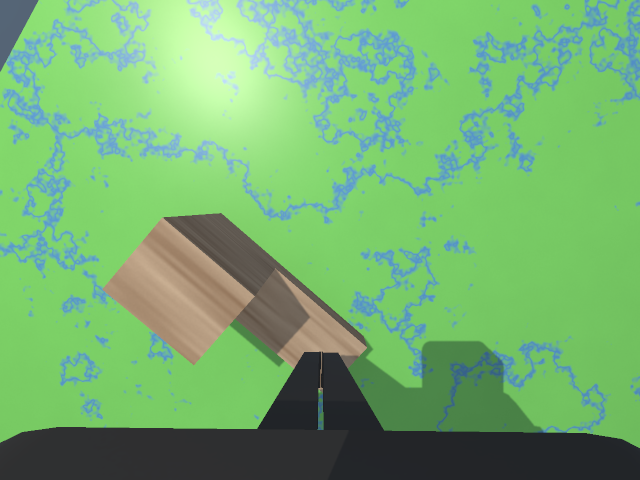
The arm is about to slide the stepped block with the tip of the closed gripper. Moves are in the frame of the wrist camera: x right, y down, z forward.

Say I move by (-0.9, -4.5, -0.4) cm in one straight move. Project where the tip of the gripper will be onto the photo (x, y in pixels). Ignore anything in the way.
(298, 243)

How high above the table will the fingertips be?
4.8 cm

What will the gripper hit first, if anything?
Nothing
